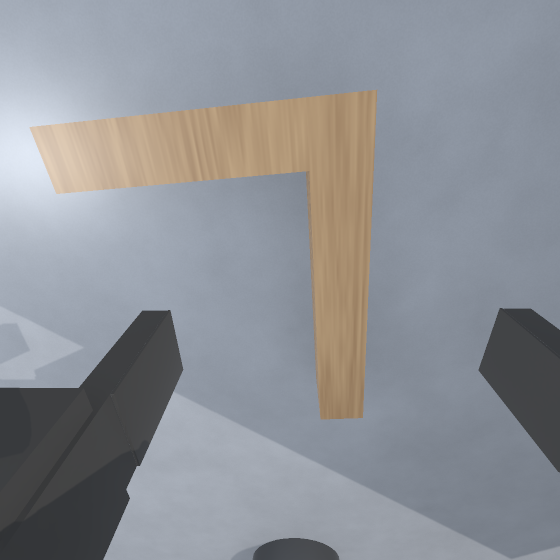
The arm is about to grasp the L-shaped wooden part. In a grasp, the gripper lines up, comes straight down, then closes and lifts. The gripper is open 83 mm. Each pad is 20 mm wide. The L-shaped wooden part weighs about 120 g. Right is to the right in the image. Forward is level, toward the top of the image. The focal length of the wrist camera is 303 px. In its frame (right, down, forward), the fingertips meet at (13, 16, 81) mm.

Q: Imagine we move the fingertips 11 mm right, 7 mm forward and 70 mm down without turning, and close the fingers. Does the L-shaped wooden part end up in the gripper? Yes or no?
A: Yes
